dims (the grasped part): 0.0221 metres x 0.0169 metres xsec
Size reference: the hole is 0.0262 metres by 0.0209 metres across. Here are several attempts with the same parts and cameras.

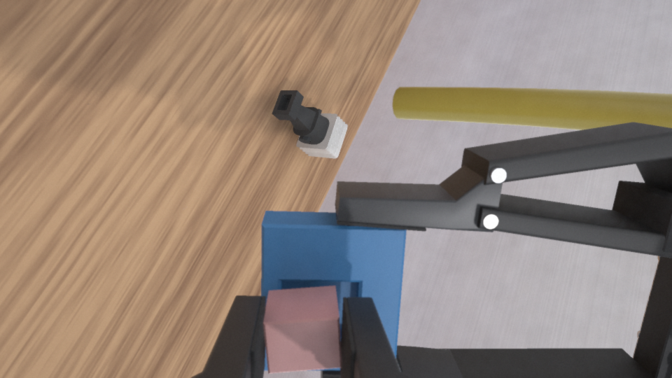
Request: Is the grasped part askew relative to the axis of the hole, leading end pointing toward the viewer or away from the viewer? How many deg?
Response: 0°
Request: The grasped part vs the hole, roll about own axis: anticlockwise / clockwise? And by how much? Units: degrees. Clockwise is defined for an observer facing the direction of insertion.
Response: Anticlockwise, 6°
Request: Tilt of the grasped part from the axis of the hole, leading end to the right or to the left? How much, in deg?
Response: 0°
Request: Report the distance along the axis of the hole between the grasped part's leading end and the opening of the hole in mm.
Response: 0.2 mm

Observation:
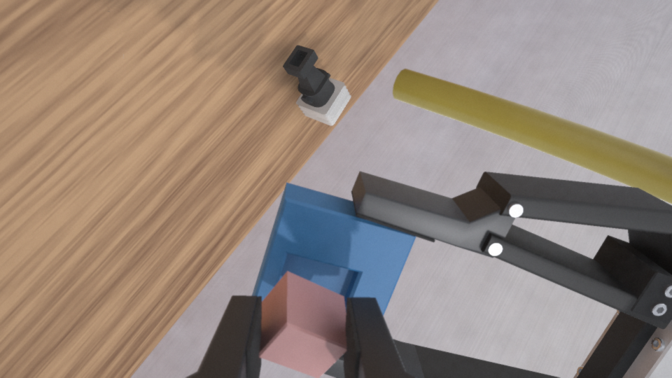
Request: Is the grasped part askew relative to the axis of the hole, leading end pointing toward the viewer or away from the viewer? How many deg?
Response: Toward, 13°
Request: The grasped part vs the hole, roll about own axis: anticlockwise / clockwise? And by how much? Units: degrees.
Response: Clockwise, 16°
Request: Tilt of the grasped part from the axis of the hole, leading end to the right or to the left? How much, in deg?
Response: Left, 1°
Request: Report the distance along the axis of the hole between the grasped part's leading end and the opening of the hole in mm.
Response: 9.4 mm

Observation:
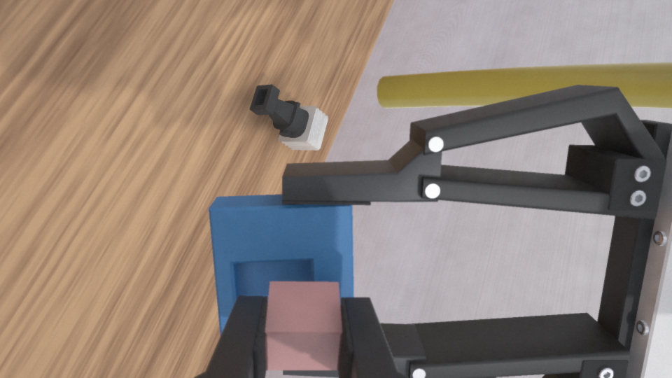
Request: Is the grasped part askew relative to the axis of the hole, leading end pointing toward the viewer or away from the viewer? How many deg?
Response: Toward, 18°
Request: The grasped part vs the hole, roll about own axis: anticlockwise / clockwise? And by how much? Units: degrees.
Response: Clockwise, 4°
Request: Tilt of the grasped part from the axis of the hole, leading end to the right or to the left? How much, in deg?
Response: Left, 2°
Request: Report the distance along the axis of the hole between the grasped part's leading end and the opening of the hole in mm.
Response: 5.5 mm
